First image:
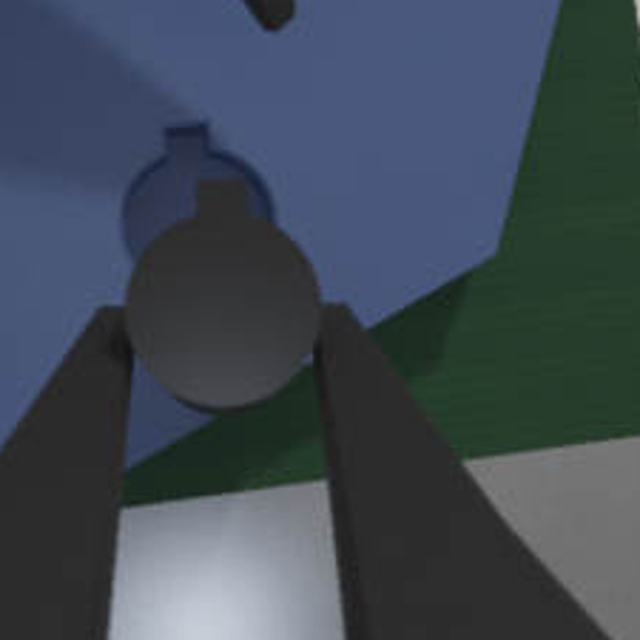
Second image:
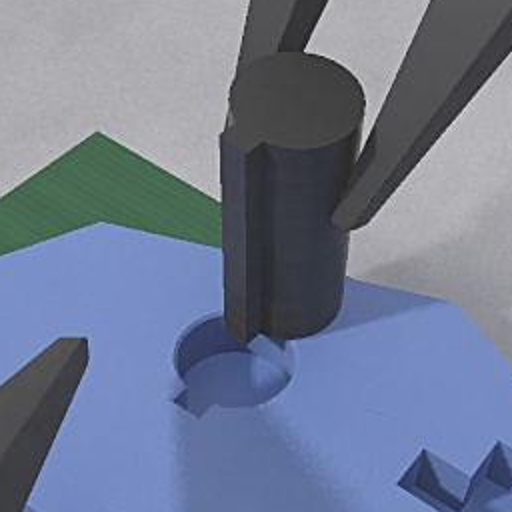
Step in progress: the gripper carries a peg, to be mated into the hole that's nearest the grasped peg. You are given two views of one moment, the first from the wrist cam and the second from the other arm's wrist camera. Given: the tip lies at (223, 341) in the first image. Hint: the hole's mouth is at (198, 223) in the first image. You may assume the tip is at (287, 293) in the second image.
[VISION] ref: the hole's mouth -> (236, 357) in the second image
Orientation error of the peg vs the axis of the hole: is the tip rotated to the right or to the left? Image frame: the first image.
right
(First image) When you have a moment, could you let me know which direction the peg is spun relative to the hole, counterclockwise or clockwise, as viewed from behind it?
Clockwise
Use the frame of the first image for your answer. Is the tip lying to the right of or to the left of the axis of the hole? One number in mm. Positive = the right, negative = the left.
3.1
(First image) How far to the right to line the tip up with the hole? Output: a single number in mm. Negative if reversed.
-3.1
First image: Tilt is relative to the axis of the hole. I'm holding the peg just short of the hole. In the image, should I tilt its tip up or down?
Up
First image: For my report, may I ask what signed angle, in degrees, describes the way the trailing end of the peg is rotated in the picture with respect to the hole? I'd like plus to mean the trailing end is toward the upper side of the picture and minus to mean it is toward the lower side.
+5°
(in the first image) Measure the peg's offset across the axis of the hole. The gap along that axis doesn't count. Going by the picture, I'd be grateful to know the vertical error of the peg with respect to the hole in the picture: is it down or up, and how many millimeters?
Down, 15.0 mm
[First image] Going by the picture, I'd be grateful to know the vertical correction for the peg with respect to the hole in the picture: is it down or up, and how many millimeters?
Up, 15.0 mm
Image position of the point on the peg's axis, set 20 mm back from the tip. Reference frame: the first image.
(223, 329)
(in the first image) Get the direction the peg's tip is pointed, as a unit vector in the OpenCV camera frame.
[-0.01, 0.15, 0.99]
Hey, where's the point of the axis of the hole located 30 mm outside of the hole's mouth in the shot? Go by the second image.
(242, 228)
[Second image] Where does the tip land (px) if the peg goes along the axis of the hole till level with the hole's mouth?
(287, 298)
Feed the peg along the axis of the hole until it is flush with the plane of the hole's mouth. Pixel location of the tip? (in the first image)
(223, 341)
